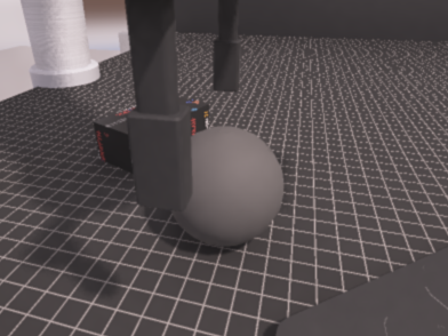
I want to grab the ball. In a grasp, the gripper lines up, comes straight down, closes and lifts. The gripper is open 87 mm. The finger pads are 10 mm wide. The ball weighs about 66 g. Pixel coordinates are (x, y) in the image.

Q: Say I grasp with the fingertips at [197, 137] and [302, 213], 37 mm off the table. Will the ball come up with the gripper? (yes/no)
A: yes
